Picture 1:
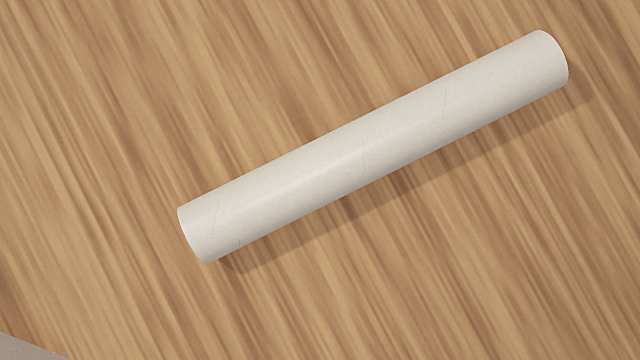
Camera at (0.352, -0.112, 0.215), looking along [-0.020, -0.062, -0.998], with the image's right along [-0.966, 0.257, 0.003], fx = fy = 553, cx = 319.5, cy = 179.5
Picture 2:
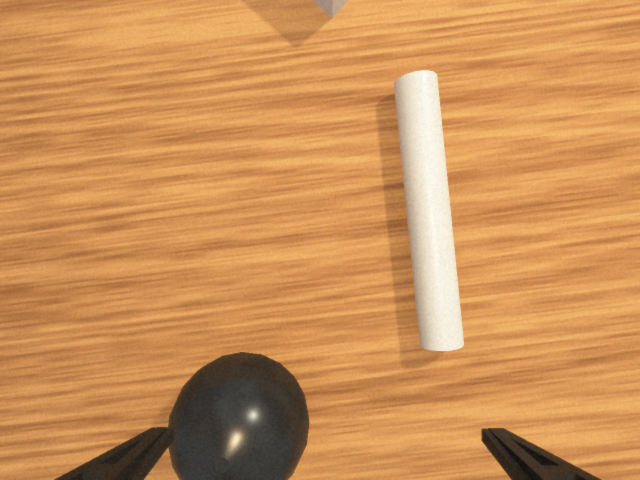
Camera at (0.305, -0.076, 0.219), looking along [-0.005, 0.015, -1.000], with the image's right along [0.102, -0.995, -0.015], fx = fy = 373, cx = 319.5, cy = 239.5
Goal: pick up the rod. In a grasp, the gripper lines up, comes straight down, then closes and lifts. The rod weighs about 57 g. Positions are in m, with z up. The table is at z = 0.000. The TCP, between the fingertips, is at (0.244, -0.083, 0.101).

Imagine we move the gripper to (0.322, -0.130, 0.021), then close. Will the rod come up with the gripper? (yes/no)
no

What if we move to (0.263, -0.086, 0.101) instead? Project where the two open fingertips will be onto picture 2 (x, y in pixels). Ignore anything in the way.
(188, 375) and (495, 375)

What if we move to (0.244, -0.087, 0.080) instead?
(209, 405) and (469, 405)

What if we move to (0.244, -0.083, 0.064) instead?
(210, 387) and (443, 387)

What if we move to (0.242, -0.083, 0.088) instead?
(189, 420) and (464, 421)

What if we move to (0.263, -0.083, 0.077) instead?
(205, 350) and (458, 350)

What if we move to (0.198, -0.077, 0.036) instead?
(206, 455) and (402, 456)

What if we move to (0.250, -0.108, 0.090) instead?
(261, 407) and (543, 407)
